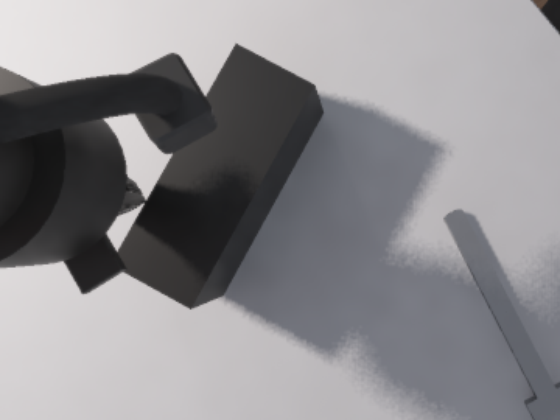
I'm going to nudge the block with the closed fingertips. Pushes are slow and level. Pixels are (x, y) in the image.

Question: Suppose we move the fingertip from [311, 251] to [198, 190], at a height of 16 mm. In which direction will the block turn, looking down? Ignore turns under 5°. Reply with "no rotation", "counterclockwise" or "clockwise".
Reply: clockwise
